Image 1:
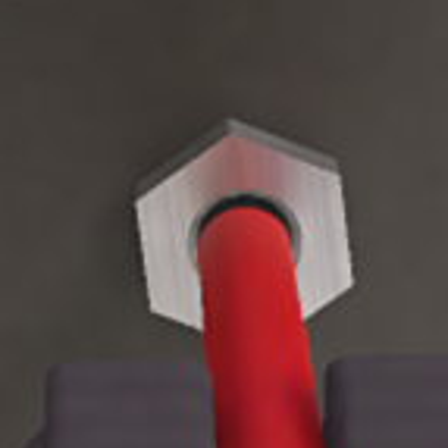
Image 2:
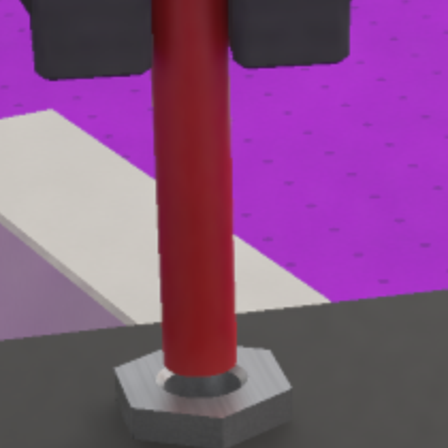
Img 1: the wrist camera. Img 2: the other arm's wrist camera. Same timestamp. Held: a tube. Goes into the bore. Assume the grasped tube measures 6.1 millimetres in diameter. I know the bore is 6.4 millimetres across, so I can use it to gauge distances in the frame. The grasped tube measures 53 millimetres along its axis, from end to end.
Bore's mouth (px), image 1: (244, 243)
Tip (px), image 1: (244, 252)
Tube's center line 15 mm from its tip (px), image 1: (256, 352)
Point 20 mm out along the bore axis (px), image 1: (261, 379)
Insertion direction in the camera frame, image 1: [-0.02, -0.24, 0.97]
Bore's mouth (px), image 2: (202, 378)
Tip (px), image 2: (200, 361)
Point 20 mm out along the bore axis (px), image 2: (194, 145)
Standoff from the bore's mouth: 2 mm
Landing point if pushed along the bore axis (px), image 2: (200, 377)
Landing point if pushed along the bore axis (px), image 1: (243, 243)

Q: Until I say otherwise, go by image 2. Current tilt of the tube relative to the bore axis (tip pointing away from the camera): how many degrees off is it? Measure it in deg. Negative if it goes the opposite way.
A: 0
